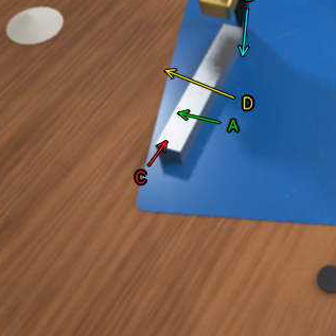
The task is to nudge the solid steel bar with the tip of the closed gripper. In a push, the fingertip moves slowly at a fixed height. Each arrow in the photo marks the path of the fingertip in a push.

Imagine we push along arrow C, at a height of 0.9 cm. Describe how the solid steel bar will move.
It slides along with almost no turn.
